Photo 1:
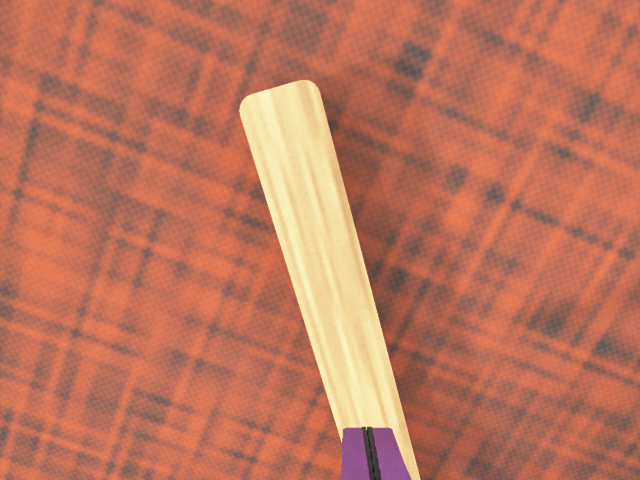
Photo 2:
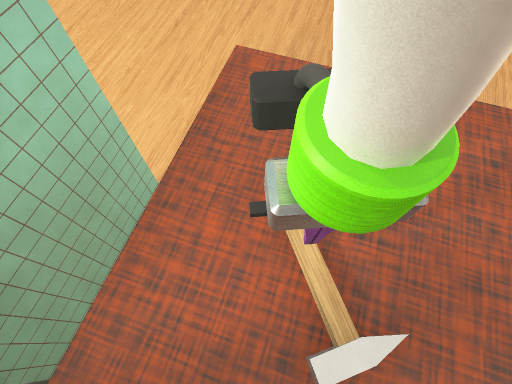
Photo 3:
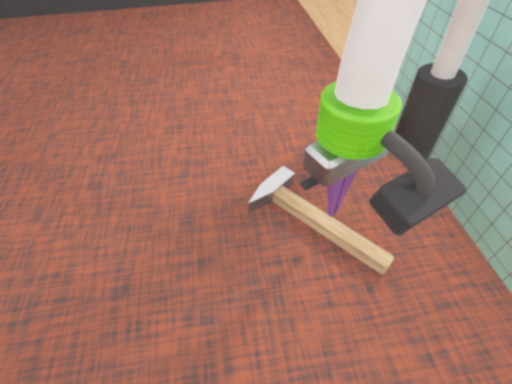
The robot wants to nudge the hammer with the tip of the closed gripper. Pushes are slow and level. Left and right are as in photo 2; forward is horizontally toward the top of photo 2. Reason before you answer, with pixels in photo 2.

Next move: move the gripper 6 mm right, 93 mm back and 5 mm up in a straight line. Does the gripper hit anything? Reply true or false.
Path of the gripper's tip: (310, 241) to (330, 367)
Height above the table: 32 mm to 37 mm
Nothing is in the way.
Answer: false
